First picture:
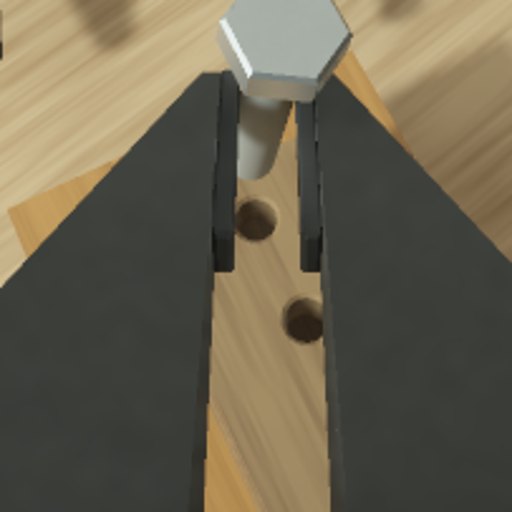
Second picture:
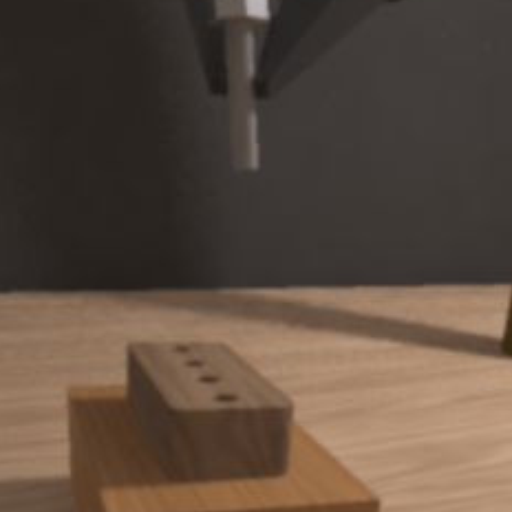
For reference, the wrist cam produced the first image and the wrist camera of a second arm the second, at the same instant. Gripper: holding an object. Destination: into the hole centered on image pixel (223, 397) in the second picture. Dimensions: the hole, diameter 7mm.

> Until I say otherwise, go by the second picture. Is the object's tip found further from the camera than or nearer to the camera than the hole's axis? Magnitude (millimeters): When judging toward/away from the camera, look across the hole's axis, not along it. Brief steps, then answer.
The second picture: tip at (244, 169), hole at (223, 397)
The first picture: tip at (249, 156), hole at (256, 218)
Let g be the gap along the axis, d the offset away from the second picture's camera, and s the offset to the right in the second picture
s ≈ 2.3 mm
In the second picture it looks 57.0 mm out along the axis: 0.96 g + 0.29 d = 57.0
In the first picture it looks 7.6 mm out along the axis: 0.33 g - 0.93 d - 0.14 s = 7.6
Solving: g = 56.0 mm, d = 11.3 mm
Answer: 11.3 mm further
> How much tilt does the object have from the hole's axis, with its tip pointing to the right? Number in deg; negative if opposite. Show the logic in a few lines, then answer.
Tip at (244, 169)
30 mm back along its center line: (238, 29)
If it were straight, that would be at (253, 29)
The difference has a component of 15.0 px to the left
At about 4.28 px/mm, that's 15.0 / 4.28 = 3.5 mm
Its top leans asin(3.5 / 30) = 7° that way, so its tip points to the right
Answer: +7
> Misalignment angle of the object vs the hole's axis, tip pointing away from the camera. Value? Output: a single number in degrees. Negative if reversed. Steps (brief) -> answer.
If it were straight, the object would be seen about 90° from end-on
It's seen about 91° from end-on
Its top leans 91 - 90 = 1° further from the camera, so its tip points nearer to the camera
Answer: -1
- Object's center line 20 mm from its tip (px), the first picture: (268, 90)
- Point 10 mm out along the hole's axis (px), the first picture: (255, 197)
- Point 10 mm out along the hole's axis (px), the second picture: (225, 360)
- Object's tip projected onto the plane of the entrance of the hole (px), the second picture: (232, 386)
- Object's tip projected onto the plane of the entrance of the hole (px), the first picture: (253, 288)
